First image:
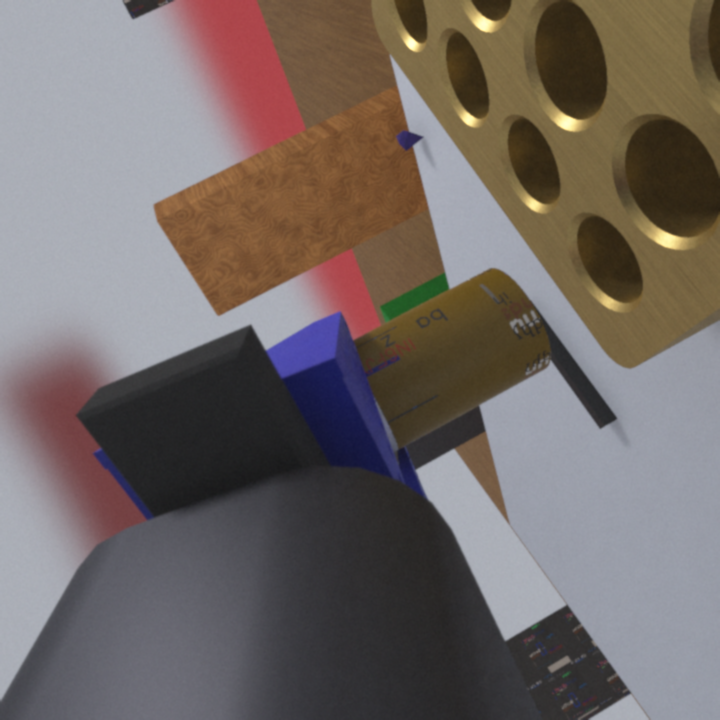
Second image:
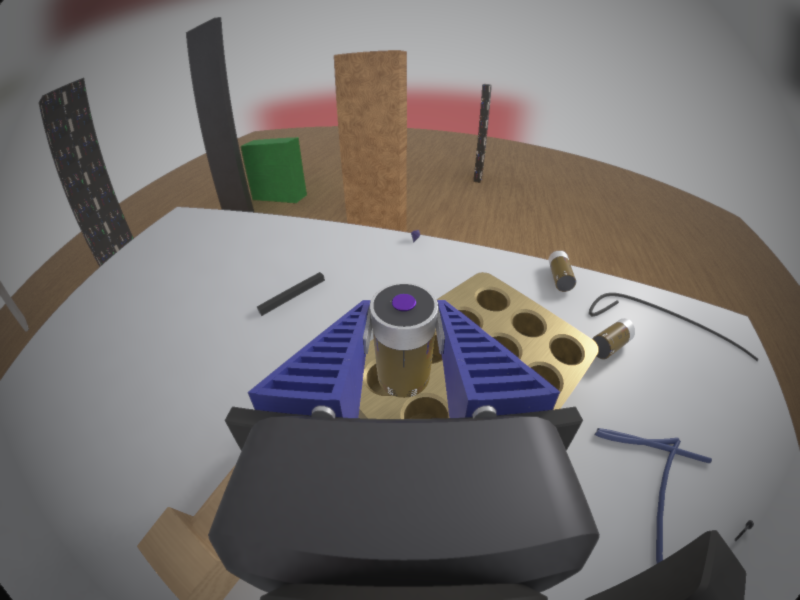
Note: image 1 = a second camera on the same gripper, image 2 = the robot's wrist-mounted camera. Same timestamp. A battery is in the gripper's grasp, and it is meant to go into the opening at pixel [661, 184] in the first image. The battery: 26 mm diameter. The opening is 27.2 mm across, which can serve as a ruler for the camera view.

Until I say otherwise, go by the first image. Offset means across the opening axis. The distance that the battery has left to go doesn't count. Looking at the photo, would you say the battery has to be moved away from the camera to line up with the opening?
No
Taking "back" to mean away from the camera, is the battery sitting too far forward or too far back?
too far back
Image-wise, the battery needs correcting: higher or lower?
Higher
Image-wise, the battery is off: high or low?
Low
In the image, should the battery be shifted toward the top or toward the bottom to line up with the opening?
Toward the top
